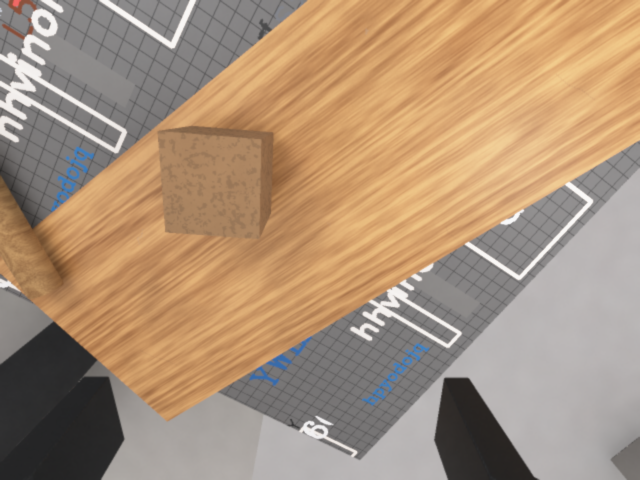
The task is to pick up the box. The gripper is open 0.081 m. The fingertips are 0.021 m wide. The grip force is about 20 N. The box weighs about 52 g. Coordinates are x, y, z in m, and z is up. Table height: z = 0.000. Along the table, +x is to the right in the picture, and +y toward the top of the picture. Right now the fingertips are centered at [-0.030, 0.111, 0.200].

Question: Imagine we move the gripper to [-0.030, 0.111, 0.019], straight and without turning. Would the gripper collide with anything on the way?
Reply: Yes

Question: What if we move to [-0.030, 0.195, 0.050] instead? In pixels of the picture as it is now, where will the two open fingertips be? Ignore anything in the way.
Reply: [228, 83] and [372, 84]

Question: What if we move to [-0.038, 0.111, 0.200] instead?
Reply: [88, 409] and [409, 410]

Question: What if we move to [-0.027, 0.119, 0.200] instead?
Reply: [125, 385] and [456, 386]

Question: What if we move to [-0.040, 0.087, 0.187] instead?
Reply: [124, 437] and [385, 437]

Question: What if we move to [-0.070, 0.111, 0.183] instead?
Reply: [12, 365] and [286, 366]
